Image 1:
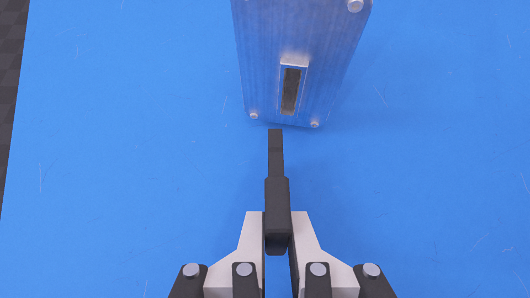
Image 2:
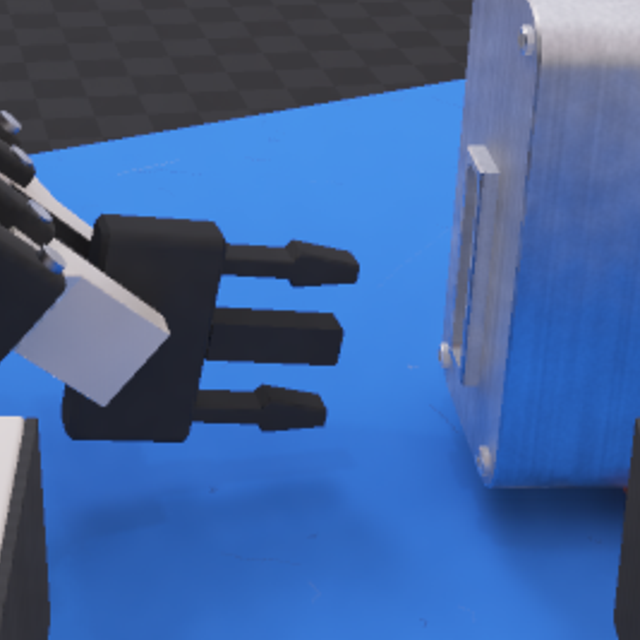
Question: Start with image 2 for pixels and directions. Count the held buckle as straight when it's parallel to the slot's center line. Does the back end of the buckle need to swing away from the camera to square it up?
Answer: Yes
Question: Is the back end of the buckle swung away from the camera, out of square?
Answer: No
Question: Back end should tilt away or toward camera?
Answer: away
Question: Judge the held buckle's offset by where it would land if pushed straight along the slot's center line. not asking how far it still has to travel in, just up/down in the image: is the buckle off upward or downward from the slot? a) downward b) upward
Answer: a
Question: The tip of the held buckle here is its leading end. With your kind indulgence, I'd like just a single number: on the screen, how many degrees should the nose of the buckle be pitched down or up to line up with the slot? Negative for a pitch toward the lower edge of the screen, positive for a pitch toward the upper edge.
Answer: +3°
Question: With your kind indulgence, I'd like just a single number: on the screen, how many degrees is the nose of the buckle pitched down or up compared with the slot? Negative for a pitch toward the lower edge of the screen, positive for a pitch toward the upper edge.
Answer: -3°
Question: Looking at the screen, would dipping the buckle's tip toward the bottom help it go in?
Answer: No
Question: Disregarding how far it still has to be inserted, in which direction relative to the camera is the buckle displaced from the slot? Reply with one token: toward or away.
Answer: away
